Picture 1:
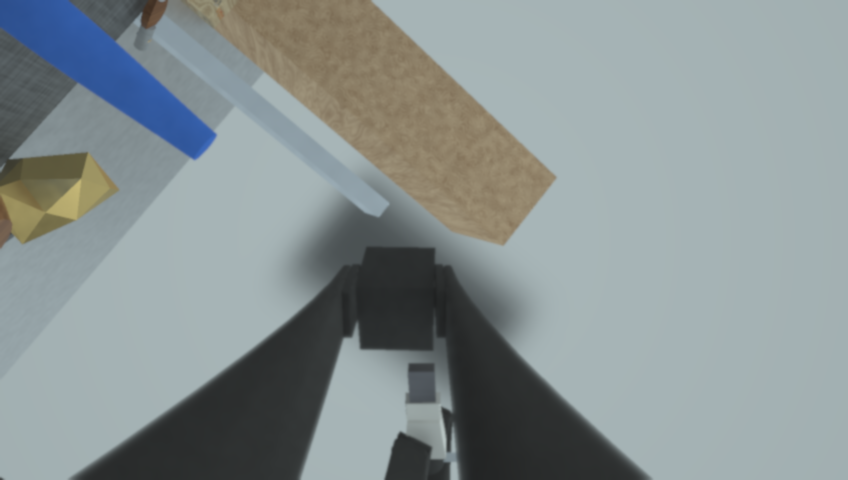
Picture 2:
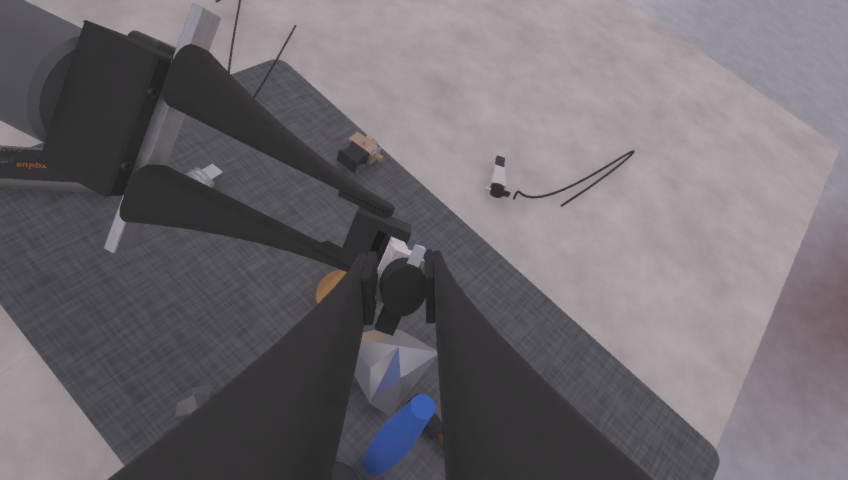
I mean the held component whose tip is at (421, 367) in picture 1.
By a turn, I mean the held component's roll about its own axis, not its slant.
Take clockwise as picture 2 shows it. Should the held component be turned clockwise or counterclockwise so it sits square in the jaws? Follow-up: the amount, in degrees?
25° counterclockwise
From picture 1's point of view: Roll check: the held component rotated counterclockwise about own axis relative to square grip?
yes
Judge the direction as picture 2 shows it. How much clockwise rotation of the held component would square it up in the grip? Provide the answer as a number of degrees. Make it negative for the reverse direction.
-25
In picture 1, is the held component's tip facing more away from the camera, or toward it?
toward
